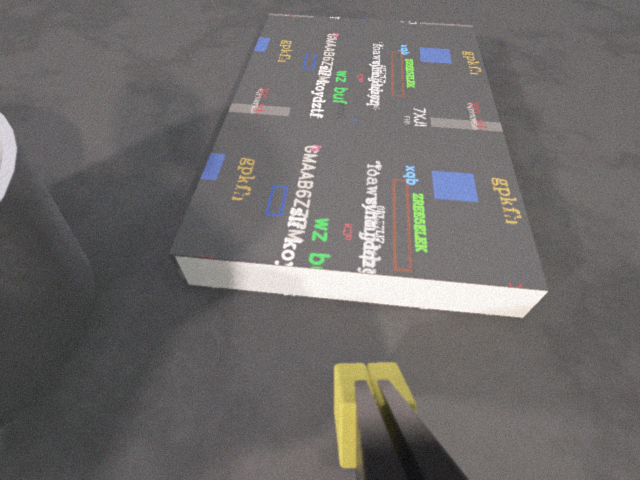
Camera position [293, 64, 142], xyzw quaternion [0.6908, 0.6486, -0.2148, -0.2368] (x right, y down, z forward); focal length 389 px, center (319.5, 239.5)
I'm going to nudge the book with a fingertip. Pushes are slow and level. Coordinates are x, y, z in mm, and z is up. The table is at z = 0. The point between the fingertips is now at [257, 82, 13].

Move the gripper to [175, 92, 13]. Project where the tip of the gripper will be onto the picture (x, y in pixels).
[363, 201]

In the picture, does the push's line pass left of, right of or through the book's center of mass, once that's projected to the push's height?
Through it

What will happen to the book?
It slides along with almost no turn.

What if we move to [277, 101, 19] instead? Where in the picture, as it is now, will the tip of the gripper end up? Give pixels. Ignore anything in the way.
[445, 455]
